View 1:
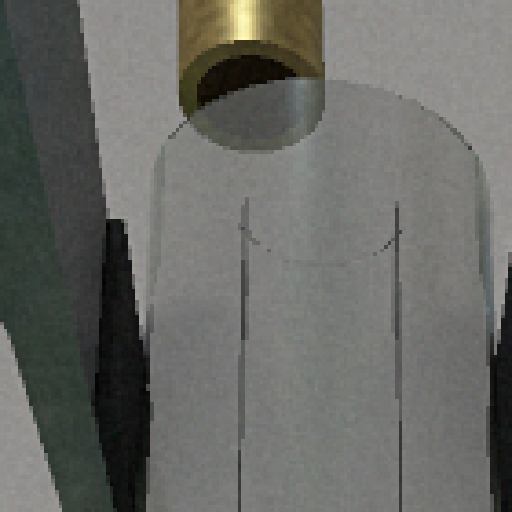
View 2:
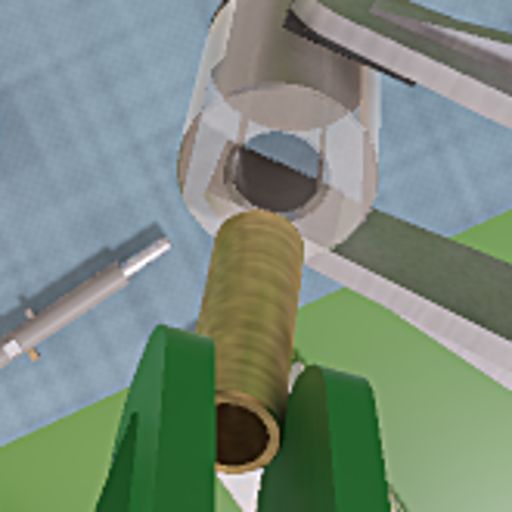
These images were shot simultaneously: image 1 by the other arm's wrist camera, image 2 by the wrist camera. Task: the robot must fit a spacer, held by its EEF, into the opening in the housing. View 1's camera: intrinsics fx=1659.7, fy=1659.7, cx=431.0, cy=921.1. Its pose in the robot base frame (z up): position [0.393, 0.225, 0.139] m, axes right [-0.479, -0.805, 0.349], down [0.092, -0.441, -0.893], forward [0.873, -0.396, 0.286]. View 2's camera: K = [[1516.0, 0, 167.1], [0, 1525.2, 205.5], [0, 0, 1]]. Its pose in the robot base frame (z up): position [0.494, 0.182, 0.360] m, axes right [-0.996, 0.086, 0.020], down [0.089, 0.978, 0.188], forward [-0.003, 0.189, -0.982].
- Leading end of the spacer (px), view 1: (252, 98)
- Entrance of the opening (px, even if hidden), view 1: (321, 204)
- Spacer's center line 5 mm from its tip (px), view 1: (251, 35)
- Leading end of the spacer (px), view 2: (258, 248)
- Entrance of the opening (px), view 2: (276, 176)
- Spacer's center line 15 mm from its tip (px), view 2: (244, 337)
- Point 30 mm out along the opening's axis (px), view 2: (254, 345)
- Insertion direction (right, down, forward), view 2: [0.12, -0.50, 0.85]
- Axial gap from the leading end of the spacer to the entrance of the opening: 7.5 mm
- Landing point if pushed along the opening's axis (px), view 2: (264, 210)
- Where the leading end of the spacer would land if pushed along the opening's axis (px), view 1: (250, 197)
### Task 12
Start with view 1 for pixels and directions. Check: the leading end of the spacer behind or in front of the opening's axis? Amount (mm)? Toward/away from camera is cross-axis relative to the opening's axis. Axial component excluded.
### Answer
0.3 mm in front
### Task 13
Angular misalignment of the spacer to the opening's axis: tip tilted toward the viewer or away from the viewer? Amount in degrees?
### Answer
0.3° toward
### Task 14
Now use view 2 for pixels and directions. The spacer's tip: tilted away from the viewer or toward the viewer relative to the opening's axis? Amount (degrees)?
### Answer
1.4° toward
